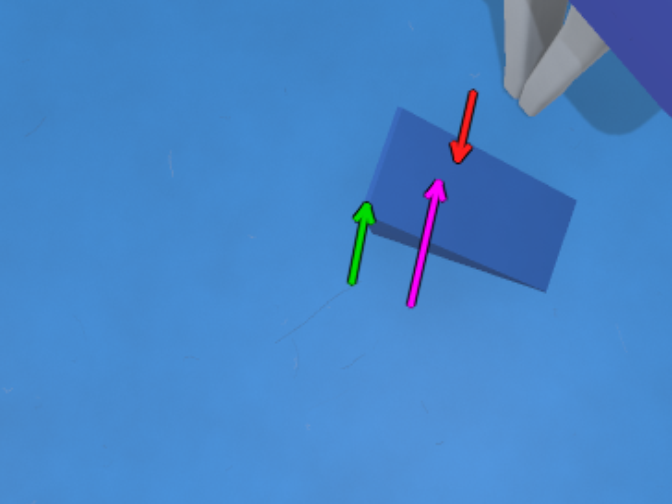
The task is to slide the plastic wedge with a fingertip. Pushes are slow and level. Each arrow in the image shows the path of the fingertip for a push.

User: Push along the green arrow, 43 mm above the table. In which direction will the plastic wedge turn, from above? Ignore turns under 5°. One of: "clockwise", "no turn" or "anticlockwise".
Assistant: clockwise

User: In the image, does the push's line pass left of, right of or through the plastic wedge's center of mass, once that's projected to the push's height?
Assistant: Left of it

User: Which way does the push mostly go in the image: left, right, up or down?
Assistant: up
